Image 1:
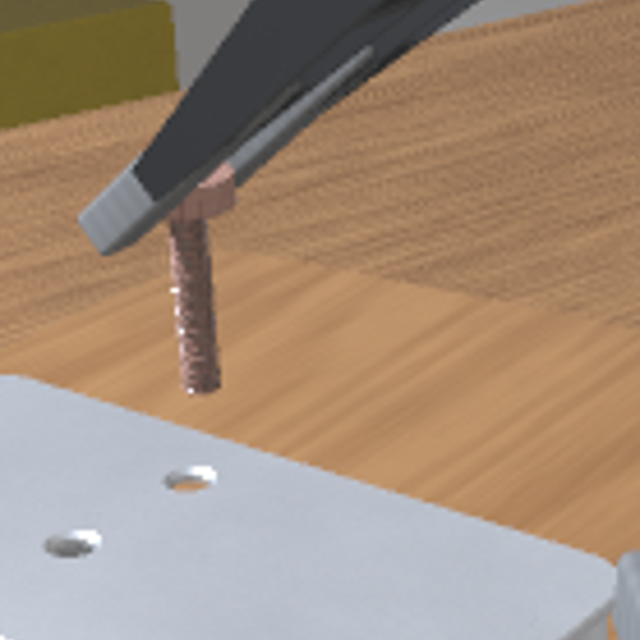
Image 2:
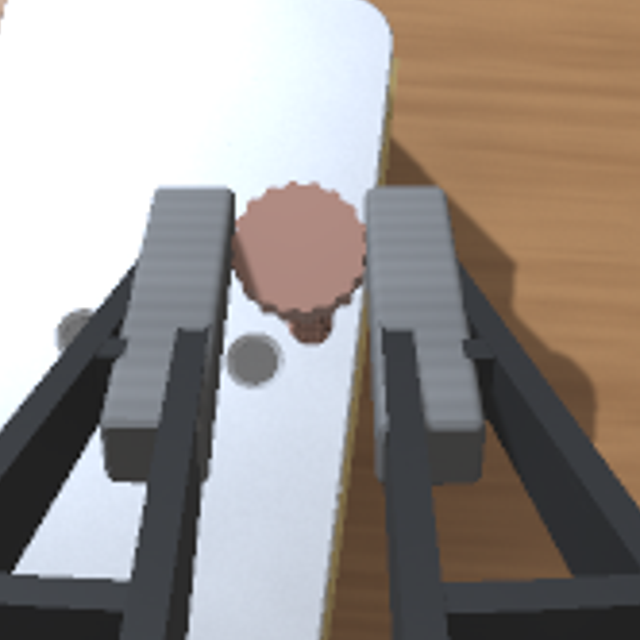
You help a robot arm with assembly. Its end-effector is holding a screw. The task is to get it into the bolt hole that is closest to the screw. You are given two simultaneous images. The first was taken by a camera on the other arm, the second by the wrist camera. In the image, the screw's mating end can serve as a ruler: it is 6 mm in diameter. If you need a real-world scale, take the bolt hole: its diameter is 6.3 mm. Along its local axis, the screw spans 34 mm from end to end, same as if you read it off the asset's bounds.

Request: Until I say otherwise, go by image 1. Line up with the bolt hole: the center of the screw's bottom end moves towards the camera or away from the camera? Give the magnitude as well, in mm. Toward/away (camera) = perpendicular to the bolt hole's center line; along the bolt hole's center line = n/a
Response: 7.6 mm towards
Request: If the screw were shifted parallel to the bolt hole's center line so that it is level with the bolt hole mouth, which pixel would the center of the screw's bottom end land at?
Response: x=207, y=455
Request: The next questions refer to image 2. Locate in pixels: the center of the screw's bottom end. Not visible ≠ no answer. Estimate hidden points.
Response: x=310, y=324
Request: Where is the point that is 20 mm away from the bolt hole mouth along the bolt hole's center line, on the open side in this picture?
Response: x=246, y=324
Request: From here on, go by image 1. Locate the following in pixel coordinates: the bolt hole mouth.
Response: x=190, y=479
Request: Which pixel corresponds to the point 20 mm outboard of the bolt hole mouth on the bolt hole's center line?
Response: x=179, y=355
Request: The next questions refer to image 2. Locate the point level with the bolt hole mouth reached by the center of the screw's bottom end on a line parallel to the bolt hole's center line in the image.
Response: x=311, y=345
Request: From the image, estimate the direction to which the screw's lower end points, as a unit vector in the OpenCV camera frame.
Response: [0.03, 0.42, 0.91]
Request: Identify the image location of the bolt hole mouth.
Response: x=255, y=361
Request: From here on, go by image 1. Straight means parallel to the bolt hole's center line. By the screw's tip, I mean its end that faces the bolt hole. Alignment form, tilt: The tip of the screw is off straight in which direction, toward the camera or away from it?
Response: The tip is off straight by 1.7° away from the camera.
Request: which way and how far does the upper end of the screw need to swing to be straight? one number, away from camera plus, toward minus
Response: +1.7°
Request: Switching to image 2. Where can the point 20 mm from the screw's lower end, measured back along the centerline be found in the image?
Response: x=304, y=282
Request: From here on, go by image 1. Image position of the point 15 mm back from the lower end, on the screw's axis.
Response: x=194, y=295
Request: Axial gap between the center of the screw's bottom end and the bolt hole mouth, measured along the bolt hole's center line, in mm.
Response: 11.4 mm
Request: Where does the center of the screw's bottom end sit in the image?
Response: x=201, y=387
